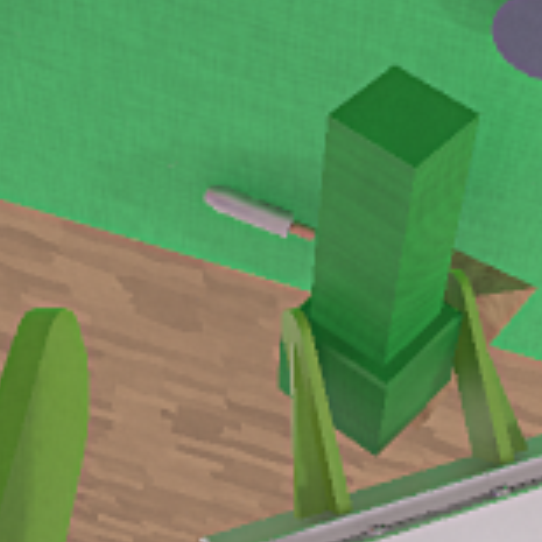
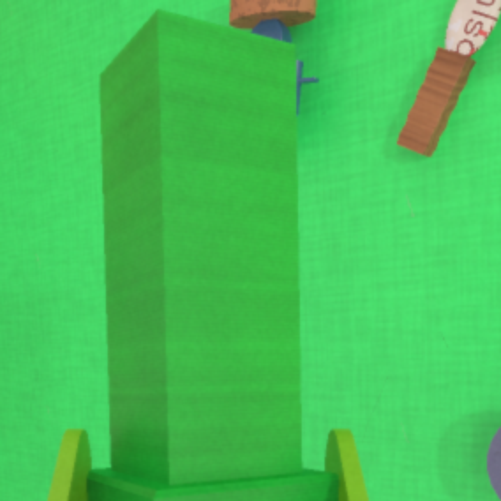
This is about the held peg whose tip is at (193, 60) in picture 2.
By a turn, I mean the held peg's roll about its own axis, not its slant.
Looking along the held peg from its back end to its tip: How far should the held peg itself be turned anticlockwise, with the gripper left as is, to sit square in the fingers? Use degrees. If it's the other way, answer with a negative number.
29
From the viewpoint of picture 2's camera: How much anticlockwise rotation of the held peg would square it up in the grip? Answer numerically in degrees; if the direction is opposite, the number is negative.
29
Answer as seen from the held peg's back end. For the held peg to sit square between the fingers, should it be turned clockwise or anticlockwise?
Anticlockwise
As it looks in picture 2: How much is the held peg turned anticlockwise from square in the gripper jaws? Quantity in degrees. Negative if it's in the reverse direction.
-29
